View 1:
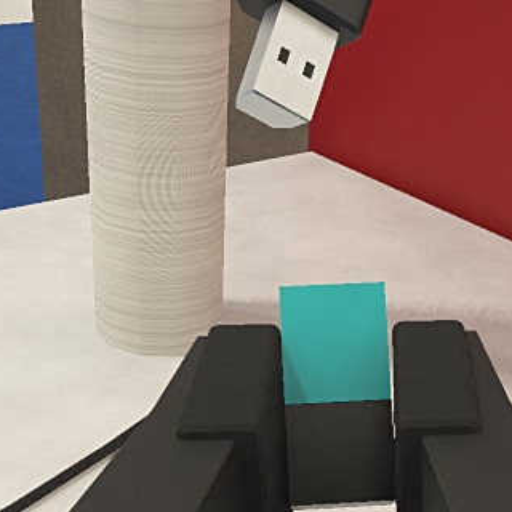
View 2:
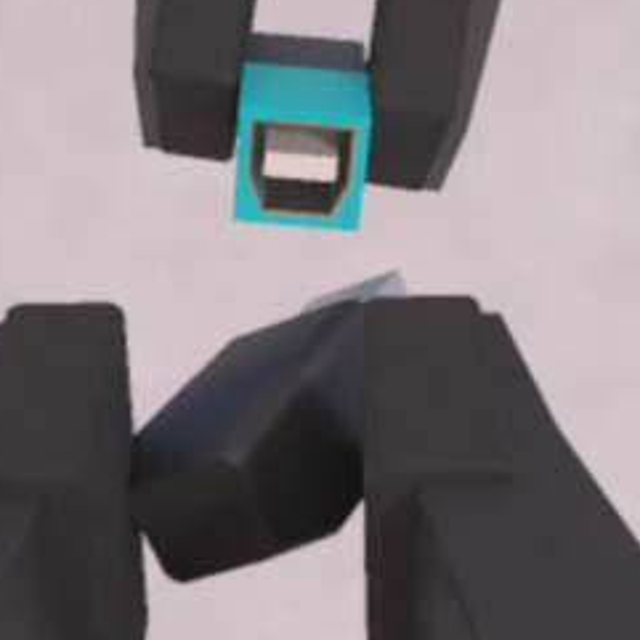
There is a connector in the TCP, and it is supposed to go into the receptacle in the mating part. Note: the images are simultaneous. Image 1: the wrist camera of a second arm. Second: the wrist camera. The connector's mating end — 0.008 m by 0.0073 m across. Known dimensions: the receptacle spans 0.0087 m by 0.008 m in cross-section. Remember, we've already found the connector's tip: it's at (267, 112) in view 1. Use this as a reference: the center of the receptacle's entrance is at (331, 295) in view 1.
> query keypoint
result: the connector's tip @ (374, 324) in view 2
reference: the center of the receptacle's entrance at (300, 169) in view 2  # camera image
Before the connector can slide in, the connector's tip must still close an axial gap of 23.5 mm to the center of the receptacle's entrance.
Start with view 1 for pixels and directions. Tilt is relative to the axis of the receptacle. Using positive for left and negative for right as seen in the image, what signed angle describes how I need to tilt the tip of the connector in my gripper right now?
-20°
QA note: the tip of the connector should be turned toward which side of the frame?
Right
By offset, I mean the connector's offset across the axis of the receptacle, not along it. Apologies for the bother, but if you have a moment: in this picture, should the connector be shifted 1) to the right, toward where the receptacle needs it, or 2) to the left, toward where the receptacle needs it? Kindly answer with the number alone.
1
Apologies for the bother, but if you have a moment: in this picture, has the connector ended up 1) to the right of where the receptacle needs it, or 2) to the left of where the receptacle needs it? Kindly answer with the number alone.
2
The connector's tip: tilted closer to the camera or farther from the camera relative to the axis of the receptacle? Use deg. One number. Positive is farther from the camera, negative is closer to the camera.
0
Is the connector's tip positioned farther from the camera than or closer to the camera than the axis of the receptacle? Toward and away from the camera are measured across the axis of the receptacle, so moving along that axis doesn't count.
Farther
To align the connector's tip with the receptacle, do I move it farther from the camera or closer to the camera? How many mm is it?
Closer, 4.1 mm
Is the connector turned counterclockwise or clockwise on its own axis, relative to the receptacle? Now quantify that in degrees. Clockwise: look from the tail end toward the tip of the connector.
Counterclockwise, 31°
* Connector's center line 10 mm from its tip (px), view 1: (292, 37)
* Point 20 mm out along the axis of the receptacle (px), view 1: (322, 126)
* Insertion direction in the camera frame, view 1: [0.06, 0.99, -0.11]
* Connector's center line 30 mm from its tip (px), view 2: (231, 488)
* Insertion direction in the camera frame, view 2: [-0.02, -0.48, 0.88]
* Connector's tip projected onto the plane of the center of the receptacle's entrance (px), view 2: (366, 218)
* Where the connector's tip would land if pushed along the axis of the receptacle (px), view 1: (277, 305)
